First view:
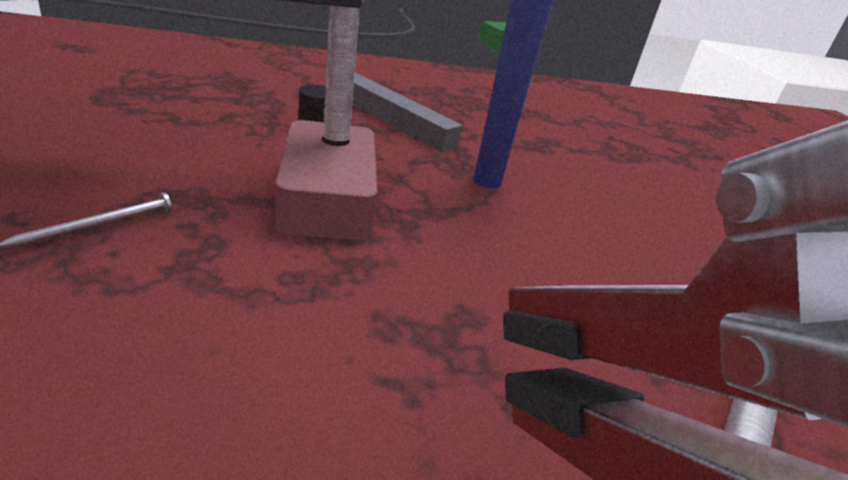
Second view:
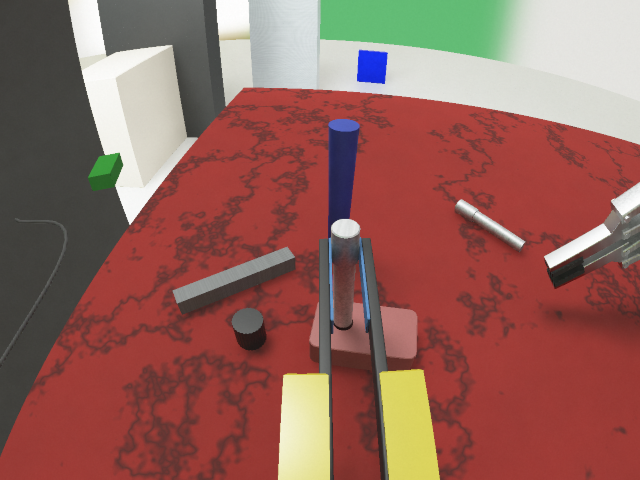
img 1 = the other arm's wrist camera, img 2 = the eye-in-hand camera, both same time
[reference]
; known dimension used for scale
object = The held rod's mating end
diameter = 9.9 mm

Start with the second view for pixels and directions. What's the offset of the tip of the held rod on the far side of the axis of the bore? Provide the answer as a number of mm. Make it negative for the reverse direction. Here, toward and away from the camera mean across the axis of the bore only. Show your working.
The second view: bottom at (342, 320), bore at (343, 322)
The first view: bottom at (336, 136), bore at (335, 140)
Let g be the gap along the axis, d the offset away from the second view's camera, and s the offset to the right in the second view
s ≈ -0.3 mm
In the second view it looks 1.1 mm out along the axis: 0.57 g + 0.82 d = 1.1
In the first view it looks 1.6 mm out along the axis: 0.91 g + 0.02 d - 0.41 s = 1.6
Solving: g = 1.6 mm, d = 0.2 mm
Answer: 0.2
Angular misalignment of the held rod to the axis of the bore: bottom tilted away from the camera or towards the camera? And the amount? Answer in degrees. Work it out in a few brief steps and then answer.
If it were straight, the held rod would be seen about 35° from end-on
It's seen about 34° from end-on
Its top leans 35 - 34 = 1° towards the camera, so its bottom points away from the camera
Answer: away, 1°
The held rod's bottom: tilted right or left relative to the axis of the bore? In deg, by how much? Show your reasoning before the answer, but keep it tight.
Bottom at (342, 320)
50 mm back along its center line: (344, 254)
If it were straight, that would be at (349, 254)
The difference has a component of 4.4 px left
At about 2.29 px/mm, that's 4.4 / 2.29 = 1.9 mm
Its top leans asin(1.9 / 50) = 2° that way, so its bottom points right
Answer: right, 2°
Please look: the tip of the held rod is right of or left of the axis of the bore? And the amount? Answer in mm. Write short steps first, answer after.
Bottom at (342, 320), bore at (343, 322)
Gap along the axis ≈ 1.6 mm
Pushed straight in, it lands at (342, 321)
Its miss has a component of 0.5 px left
Scale that way ≈ 1.85 px/mm
Offset = 0.5 / 1.85 = 0.3 mm
Answer: left, 0.3 mm
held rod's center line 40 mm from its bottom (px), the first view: (343, 25)
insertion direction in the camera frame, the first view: [-0.16, 0.83, 0.54]
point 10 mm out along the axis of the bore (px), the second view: (344, 311)
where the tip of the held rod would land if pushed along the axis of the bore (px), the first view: (336, 139)
